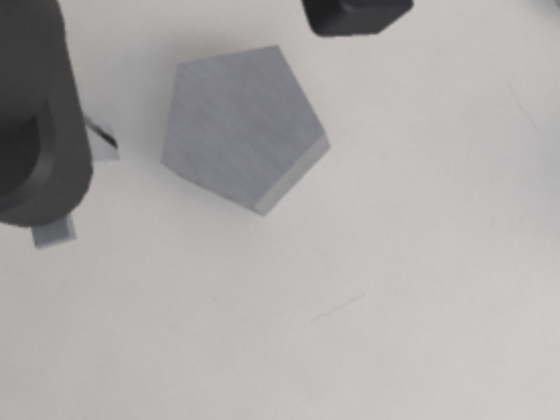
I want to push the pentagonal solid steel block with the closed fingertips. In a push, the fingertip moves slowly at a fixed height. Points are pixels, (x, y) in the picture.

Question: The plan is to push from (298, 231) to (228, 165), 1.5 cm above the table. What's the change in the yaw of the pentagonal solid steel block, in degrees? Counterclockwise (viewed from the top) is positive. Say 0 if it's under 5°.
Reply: -30
